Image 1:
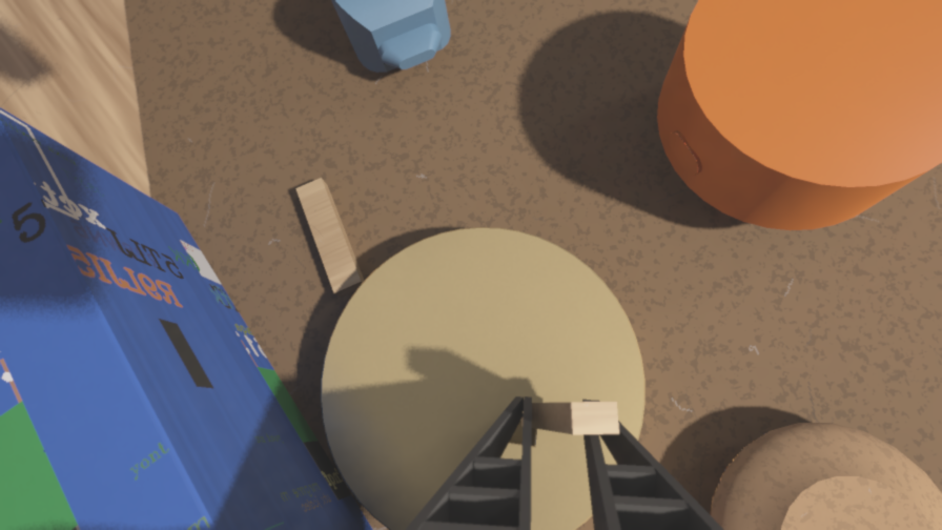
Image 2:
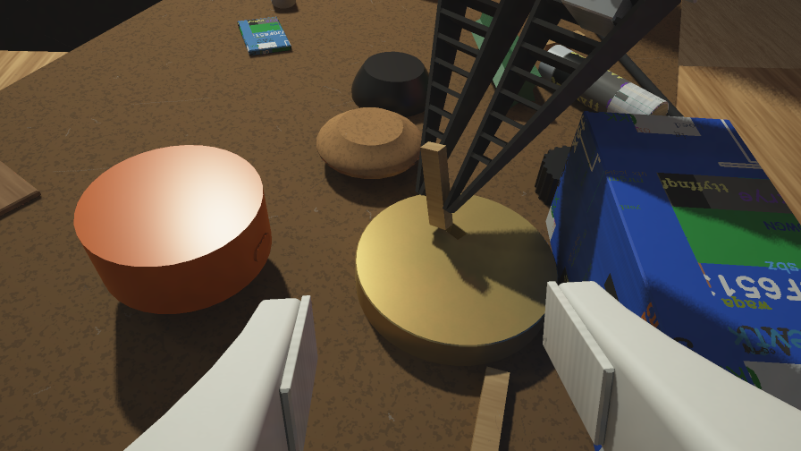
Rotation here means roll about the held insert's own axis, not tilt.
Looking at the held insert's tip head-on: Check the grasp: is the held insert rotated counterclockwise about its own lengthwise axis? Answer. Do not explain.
no

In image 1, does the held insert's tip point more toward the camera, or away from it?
away

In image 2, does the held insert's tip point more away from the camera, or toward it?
away
